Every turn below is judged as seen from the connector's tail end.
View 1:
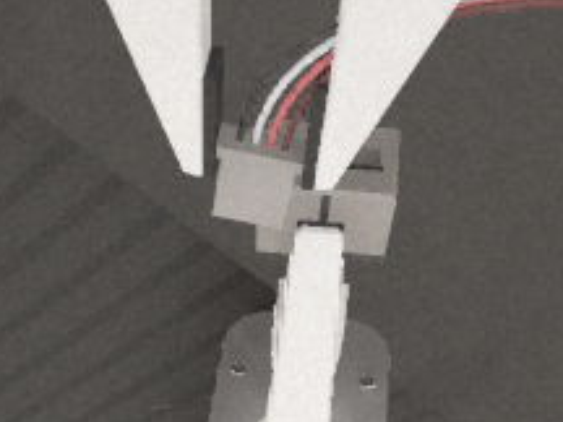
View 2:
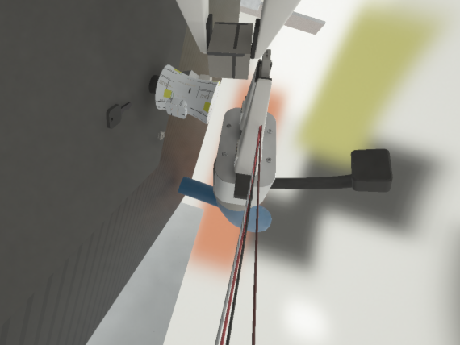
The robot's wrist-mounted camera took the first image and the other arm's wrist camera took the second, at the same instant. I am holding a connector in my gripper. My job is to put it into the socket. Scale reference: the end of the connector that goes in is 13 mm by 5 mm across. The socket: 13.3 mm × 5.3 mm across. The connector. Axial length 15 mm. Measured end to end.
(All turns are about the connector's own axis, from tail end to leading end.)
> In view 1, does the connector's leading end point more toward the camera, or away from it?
Away
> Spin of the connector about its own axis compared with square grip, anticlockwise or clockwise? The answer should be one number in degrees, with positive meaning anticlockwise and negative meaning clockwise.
-0.4
